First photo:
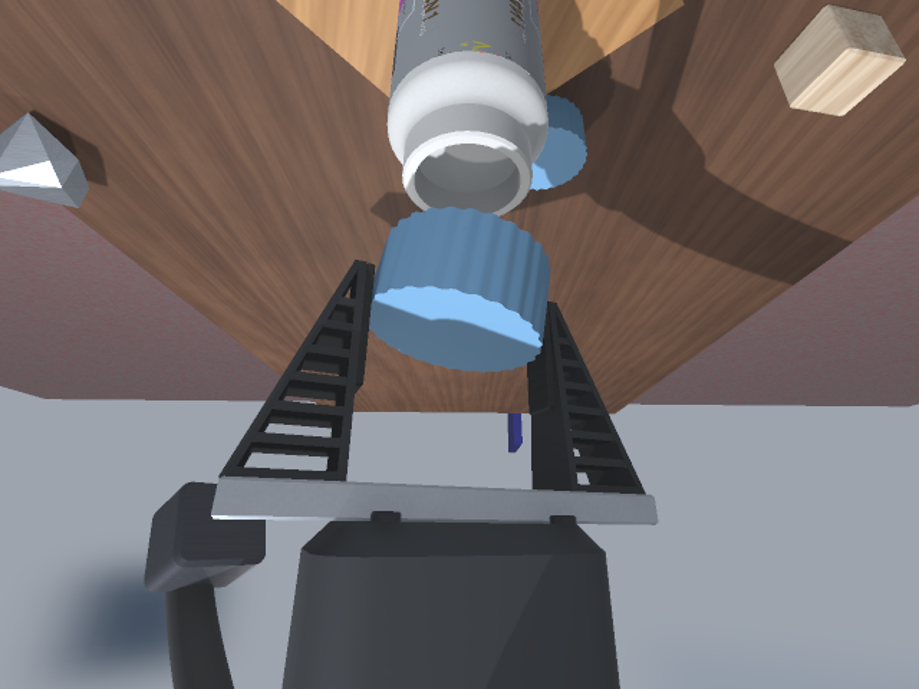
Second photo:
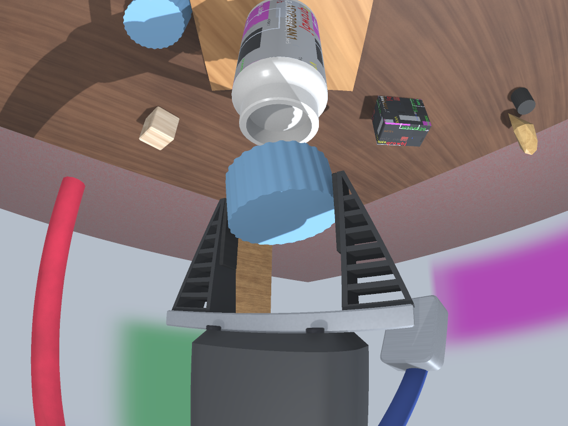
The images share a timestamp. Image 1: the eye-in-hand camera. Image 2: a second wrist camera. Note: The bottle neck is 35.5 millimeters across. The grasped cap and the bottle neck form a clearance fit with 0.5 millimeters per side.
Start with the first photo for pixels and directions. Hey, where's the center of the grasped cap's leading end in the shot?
[467, 264]
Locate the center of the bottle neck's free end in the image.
[467, 184]
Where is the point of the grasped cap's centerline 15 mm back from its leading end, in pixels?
[455, 316]
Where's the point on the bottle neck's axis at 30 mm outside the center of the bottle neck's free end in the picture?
[466, 280]
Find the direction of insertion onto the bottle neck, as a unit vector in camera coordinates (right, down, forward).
[0.01, -0.92, 0.40]
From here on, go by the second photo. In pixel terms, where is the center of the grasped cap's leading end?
[277, 176]
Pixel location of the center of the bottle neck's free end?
[279, 127]
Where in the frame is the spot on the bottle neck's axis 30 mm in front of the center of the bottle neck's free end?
[277, 186]
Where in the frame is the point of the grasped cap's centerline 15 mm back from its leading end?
[283, 209]
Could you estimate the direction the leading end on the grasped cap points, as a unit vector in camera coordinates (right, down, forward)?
[-0.15, -0.86, 0.48]
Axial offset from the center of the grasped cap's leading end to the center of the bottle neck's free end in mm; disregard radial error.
25.7 mm
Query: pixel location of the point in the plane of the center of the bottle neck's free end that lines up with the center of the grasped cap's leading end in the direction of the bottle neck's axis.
[279, 127]
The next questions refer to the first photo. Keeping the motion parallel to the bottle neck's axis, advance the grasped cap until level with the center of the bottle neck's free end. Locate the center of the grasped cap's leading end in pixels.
[467, 184]
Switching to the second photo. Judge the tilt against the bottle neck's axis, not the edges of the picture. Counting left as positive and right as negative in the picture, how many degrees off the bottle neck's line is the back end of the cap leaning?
-9°
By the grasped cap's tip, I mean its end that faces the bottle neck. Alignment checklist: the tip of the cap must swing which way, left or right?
right
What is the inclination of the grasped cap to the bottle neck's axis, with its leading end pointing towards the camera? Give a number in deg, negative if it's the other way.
-6
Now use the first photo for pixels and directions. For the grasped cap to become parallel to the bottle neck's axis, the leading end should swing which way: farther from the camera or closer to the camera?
Closer
